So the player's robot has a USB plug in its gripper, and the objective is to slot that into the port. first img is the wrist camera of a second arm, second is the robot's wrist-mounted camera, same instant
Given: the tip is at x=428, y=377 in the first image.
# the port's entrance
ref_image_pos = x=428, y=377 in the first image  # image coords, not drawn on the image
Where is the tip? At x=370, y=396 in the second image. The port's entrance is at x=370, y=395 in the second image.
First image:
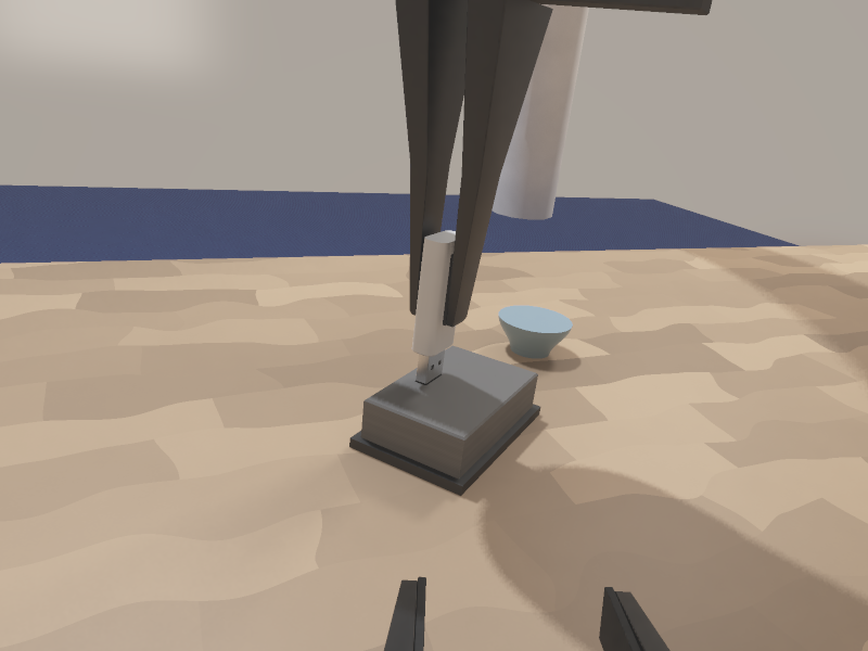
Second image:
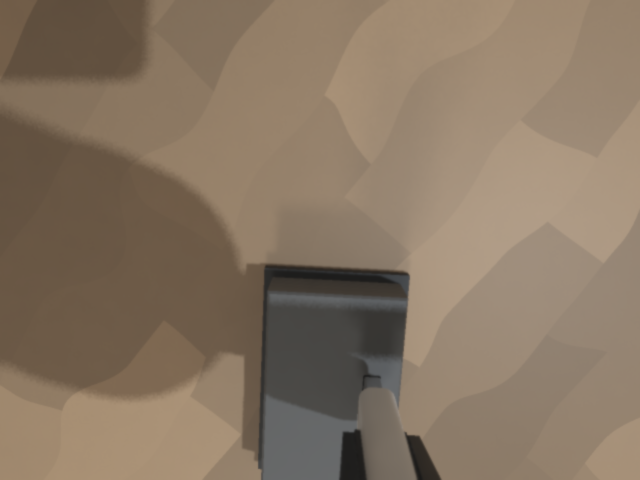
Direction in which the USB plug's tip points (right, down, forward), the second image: [0.02, -0.19, 0.98]
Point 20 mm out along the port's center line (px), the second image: x=378, y=436
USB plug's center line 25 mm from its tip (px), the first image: x=437, y=313
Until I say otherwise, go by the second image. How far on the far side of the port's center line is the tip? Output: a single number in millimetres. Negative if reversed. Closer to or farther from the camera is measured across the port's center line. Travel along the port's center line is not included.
0
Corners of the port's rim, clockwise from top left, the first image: x=414, y=381, x=431, y=370, x=443, y=374, x=426, y=385
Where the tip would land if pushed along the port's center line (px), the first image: x=428, y=377
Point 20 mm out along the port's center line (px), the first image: x=434, y=327
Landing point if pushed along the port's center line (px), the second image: x=370, y=396
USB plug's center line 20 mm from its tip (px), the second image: x=378, y=438
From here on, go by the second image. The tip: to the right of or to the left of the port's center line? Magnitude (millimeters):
0 mm
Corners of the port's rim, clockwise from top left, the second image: x=363, y=374, x=380, y=375, x=377, y=416, x=360, y=415
